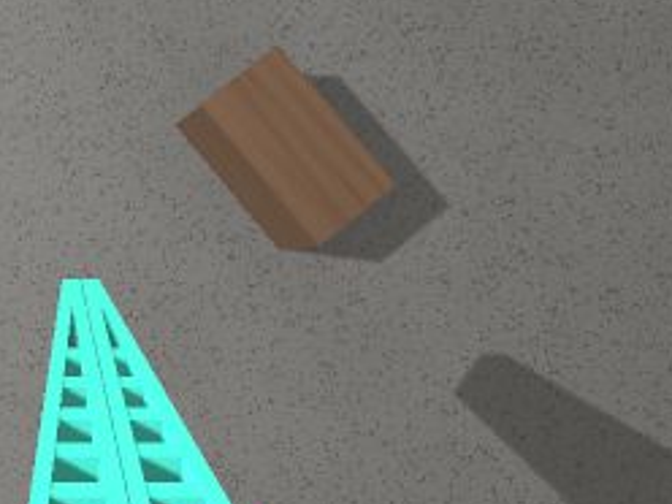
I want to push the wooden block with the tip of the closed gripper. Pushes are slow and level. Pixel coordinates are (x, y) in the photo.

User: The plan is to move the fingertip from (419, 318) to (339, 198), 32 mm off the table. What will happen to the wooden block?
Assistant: It slides along with almost no turn.
